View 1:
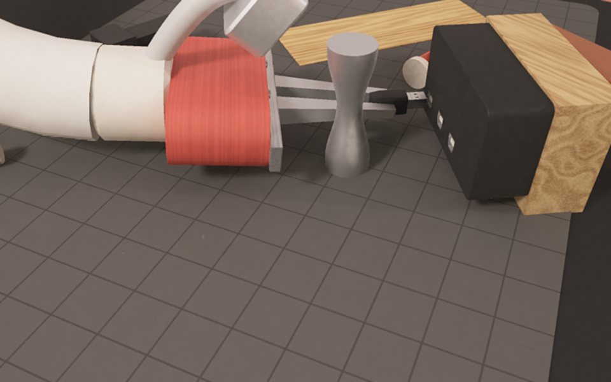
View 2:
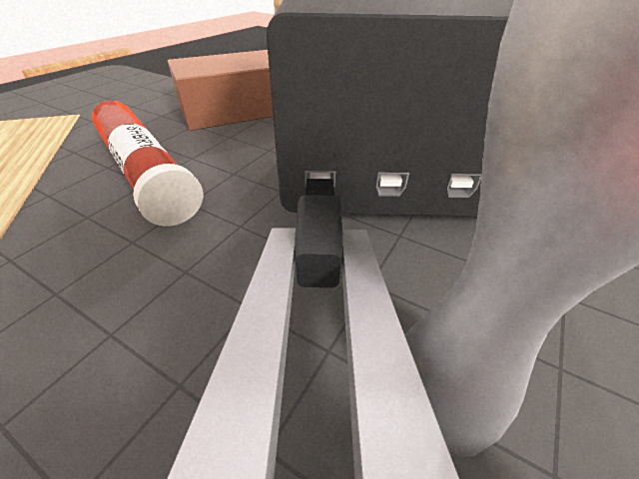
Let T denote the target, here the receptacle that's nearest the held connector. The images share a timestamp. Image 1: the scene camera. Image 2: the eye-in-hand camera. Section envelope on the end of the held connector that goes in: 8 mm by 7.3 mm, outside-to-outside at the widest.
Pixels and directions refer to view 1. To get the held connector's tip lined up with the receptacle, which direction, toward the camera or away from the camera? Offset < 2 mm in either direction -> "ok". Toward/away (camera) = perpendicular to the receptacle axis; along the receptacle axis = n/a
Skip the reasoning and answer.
ok
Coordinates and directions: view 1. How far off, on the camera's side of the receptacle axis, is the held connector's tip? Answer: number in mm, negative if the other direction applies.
+0.1
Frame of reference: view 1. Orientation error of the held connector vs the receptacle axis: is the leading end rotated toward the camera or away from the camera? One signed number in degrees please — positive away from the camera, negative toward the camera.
0.0
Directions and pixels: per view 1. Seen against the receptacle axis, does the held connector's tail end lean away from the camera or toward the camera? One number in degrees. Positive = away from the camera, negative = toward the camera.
0.0
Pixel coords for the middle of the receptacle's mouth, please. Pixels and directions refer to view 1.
(429, 100)
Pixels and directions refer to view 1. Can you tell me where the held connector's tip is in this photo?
(424, 100)
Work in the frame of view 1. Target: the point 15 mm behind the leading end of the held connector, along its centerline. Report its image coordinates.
(400, 101)
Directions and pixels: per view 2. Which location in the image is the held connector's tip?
(320, 188)
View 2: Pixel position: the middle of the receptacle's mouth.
(320, 183)
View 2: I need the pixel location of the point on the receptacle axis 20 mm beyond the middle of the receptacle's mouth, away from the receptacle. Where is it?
(319, 225)
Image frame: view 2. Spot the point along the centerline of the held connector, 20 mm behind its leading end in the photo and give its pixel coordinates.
(319, 232)
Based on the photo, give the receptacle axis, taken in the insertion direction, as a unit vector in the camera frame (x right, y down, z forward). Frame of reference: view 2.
[0.01, -0.68, 0.73]
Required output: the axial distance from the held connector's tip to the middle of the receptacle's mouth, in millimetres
3.0
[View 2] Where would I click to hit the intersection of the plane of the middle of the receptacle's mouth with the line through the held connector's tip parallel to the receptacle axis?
(320, 183)
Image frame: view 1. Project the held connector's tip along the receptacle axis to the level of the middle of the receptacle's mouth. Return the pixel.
(429, 100)
